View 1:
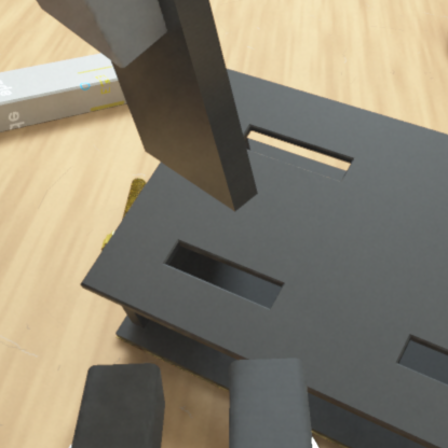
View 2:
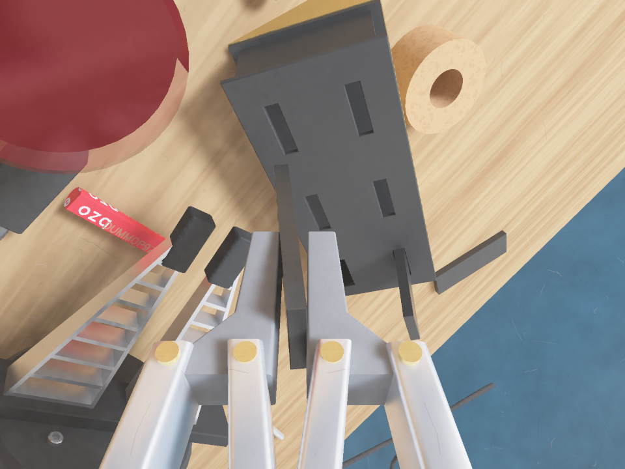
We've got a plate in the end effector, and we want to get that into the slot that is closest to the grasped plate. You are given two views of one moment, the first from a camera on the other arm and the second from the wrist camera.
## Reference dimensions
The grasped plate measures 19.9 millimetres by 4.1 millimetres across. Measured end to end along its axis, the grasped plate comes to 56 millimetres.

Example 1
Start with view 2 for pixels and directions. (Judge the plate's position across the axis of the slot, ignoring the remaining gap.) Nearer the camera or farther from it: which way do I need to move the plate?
Nearer the camera.
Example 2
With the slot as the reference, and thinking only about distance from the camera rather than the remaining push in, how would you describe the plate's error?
Further from the camera than the target
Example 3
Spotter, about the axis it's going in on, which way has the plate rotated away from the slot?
Clockwise
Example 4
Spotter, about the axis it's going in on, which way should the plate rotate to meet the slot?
Counterclockwise
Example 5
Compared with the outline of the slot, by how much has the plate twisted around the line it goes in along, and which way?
Clockwise, 17°.
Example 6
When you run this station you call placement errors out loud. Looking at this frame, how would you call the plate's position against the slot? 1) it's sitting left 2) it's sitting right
2
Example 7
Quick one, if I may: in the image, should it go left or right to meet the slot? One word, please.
left
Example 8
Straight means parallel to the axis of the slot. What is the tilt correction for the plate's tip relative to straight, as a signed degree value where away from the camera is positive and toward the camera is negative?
-11°
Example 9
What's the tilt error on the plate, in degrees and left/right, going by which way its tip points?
5° left
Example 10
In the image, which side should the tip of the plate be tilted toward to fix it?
Right
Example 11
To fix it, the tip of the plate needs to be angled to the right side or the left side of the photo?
It needs to be angled to the right side.
